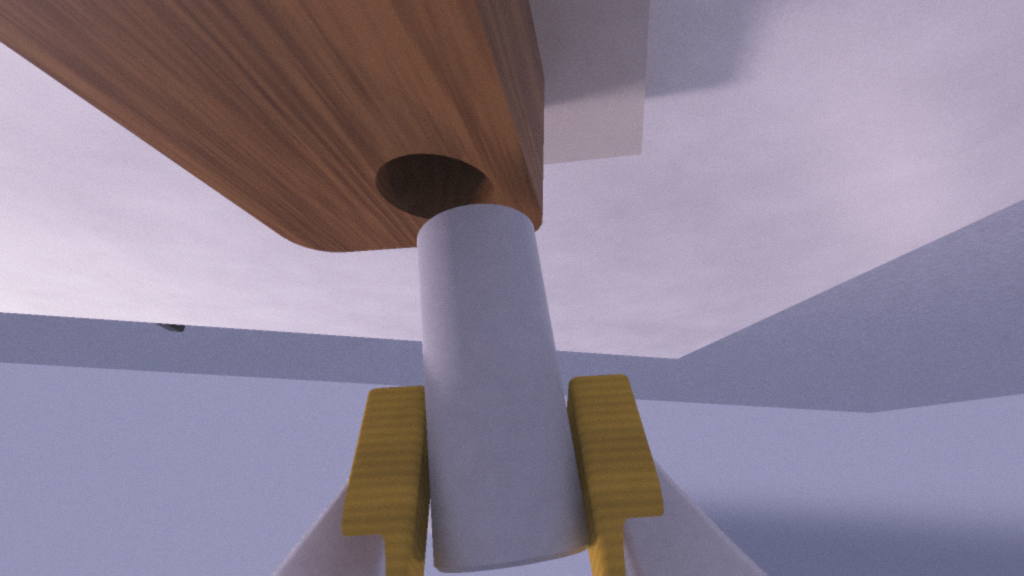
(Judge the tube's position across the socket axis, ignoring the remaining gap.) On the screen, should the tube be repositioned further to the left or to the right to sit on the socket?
It should be repositioned further to the left.
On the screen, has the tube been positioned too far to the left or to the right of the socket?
It has been positioned too far to the right.
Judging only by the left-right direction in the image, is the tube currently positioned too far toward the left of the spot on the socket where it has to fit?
No
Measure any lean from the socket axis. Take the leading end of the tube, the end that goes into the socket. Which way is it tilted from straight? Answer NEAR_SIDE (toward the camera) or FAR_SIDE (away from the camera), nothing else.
FAR_SIDE
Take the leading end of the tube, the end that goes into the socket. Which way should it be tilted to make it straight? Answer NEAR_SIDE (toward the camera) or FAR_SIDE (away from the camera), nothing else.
NEAR_SIDE
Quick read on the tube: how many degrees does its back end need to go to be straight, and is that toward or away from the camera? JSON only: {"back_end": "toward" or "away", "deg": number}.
{"back_end": "away", "deg": 6}
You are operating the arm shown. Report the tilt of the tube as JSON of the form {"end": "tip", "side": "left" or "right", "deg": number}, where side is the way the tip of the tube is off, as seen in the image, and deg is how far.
{"end": "tip", "side": "left", "deg": 9}
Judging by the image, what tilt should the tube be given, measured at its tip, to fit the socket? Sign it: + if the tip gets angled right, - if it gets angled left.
9°
